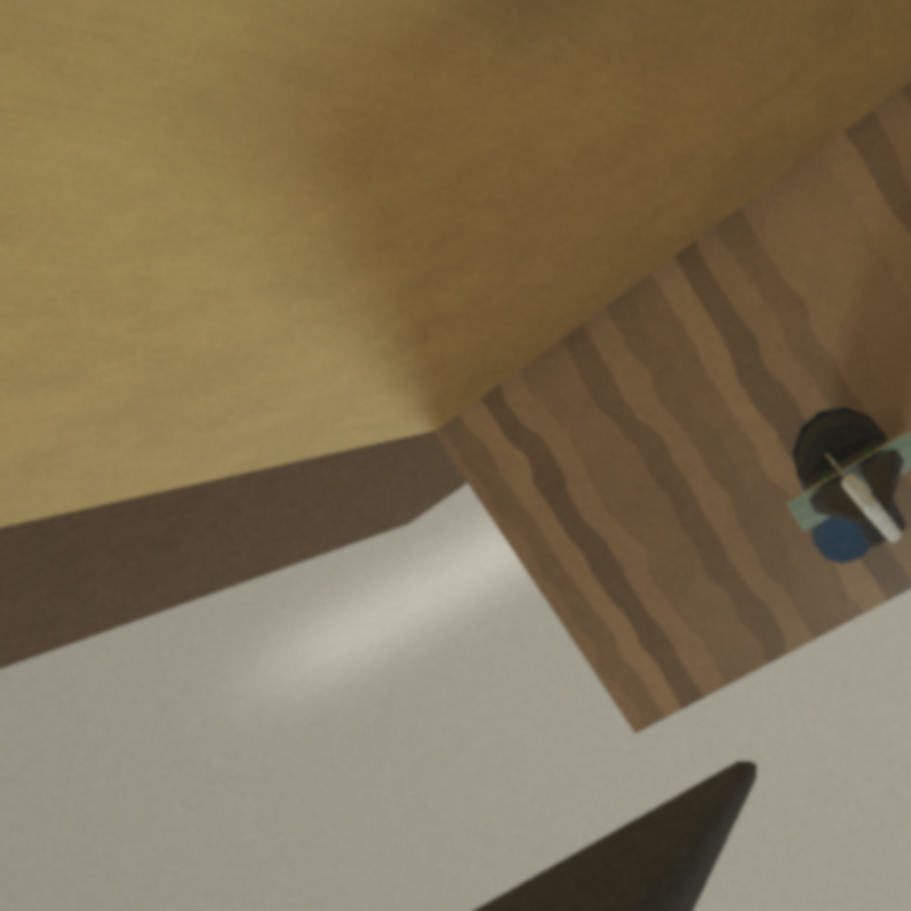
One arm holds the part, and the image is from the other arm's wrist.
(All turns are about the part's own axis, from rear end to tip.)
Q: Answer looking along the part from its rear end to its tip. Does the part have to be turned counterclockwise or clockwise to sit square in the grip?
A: Counterclockwise
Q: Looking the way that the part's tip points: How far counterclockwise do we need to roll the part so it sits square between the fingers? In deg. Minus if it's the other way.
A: 9
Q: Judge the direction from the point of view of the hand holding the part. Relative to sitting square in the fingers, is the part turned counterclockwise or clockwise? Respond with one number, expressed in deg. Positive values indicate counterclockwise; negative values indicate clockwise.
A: -9
